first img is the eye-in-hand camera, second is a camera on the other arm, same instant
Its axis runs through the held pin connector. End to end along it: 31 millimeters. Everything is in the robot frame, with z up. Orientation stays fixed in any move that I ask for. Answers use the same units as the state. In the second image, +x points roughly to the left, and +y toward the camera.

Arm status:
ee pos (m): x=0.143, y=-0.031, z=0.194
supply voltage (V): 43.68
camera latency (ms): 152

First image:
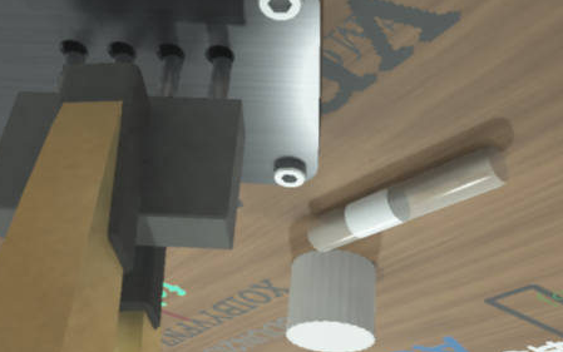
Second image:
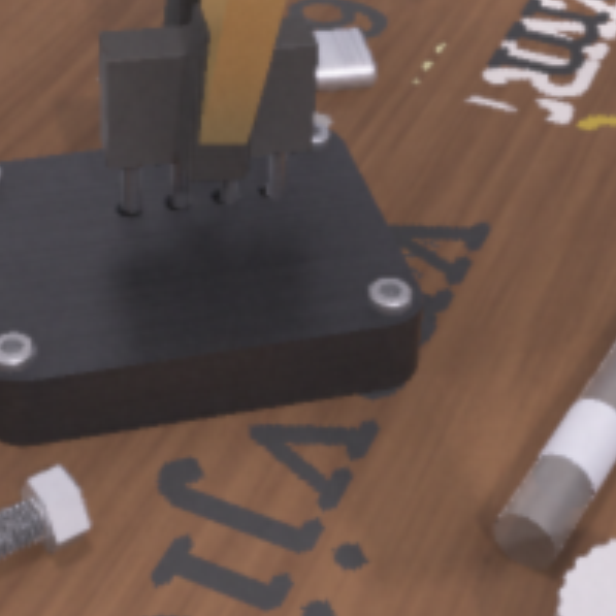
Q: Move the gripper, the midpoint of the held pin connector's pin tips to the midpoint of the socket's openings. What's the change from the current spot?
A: x=0.001, y=-0.001, z=-0.001
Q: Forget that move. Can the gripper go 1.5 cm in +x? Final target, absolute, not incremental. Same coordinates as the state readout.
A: x=0.158, y=-0.031, z=0.194
